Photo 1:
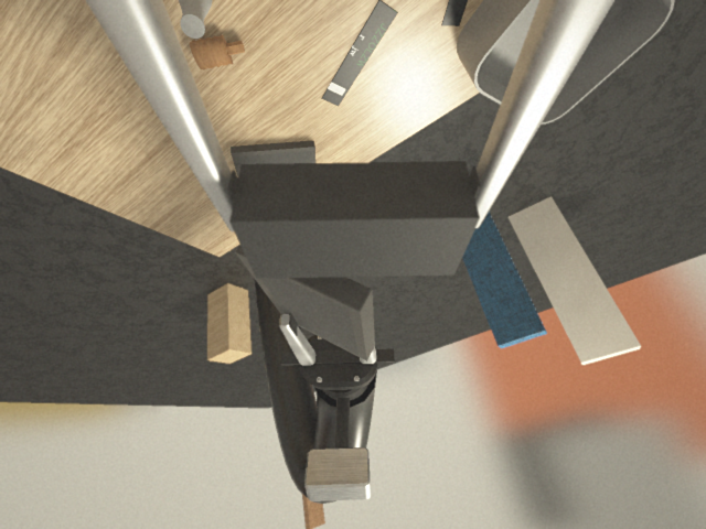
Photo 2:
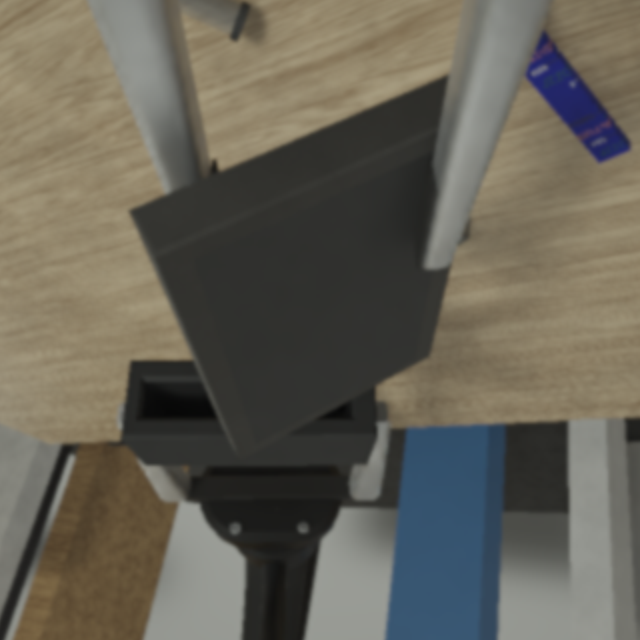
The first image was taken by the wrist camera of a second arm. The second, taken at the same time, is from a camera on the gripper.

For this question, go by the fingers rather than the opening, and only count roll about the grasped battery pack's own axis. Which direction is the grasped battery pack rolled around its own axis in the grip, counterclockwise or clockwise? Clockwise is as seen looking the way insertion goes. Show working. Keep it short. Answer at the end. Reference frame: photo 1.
Across its tip, its midline runs from (294, 278) to (306, 260)
Square in the fingers, that would run from (300, 279) to (301, 259)
So it's rolled about 29° counterclockwise
Answer: counterclockwise
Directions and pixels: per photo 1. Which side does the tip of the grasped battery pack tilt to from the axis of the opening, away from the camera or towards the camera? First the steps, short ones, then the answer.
Tip at (300, 269)
50 mm back along its center line: (318, 308)
If it were straight, that would be at (312, 315)
The difference has a component of 6.4 px away from the camera
At about 1.62 px/mm, that's 6.4 / 1.62 = 4.0 mm
Its rear end leans asin(4.0 / 50) = 5° that way, so its tip points towards the camera
Answer: towards
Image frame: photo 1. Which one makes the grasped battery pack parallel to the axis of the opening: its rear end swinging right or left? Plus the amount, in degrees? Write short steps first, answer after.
Tip at (300, 269)
50 mm back along its center line: (318, 308)
If it were straight, that would be at (312, 315)
The difference has a component of 6.2 px right
At about 1.8 px/mm, that's 6.2 / 1.8 = 3.4 mm
Its rear end leans asin(3.4 / 50) = 4° that way, so its tip points left
Answer: left, 4°
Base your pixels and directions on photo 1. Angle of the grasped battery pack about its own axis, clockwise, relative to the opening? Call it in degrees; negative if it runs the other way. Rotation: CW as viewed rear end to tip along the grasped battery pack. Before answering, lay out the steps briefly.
Across its tip, its midline runs from (294, 278) to (306, 260)
Matched to the opening, that would run from (300, 279) to (301, 259)
So it's rolled about 29° counterclockwise
Answer: -29
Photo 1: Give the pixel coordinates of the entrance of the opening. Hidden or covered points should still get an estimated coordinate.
(357, 251)
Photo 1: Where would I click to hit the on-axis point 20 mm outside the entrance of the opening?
(357, 275)
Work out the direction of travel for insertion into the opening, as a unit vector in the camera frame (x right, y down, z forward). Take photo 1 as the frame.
[0.00, -0.52, -0.85]
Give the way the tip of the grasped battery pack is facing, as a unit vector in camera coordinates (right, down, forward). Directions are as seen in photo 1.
[-0.06, -0.45, -0.89]
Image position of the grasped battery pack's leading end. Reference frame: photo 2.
(329, 391)
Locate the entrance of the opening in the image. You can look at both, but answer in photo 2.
(247, 398)
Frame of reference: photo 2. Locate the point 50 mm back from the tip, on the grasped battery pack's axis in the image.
(324, 302)
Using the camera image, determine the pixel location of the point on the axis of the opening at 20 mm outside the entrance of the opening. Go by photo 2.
(242, 375)
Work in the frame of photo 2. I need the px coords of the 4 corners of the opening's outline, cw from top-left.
(144, 380), (351, 380), (352, 416), (140, 416)
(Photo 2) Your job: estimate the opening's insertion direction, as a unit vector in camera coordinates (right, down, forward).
[-0.03, 0.43, 0.90]
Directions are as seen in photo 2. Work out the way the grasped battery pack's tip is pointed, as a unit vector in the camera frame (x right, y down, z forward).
[0.03, 0.51, 0.86]
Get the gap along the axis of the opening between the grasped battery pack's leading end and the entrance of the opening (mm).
10.6 mm
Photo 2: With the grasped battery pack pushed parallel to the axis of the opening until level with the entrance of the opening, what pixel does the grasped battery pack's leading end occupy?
(327, 403)
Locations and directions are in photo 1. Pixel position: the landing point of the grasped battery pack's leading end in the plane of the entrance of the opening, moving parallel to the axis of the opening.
(297, 256)
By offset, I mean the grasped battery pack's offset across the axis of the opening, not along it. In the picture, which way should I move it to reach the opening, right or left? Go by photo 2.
left
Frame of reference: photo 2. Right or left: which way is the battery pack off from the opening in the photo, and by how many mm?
Right, 24.9 mm
